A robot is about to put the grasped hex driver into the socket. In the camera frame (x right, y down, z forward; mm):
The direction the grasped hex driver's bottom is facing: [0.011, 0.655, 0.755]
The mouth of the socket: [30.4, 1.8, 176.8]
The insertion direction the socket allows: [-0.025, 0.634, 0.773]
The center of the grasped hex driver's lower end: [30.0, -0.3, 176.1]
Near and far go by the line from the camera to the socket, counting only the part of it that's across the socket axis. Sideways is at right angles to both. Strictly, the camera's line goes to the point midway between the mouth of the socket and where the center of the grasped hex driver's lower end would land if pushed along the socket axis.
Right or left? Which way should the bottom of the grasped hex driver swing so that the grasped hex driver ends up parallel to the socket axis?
Left

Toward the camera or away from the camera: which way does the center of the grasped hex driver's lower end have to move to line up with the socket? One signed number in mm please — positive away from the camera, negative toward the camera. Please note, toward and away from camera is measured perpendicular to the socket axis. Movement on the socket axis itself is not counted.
-1.0

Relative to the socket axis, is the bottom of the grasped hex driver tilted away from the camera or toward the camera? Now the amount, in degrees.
Toward, 1°

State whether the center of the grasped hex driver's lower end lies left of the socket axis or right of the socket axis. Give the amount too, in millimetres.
Left, 0.7 mm
